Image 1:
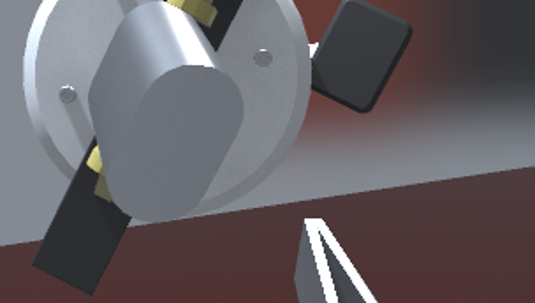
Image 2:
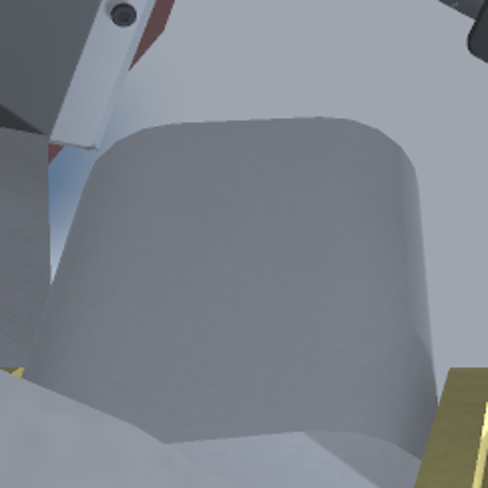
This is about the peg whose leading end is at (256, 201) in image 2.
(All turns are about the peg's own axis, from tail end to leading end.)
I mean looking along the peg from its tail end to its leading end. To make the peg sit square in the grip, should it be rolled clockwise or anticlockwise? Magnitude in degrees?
Anticlockwise, 3°

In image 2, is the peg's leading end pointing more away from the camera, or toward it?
Away
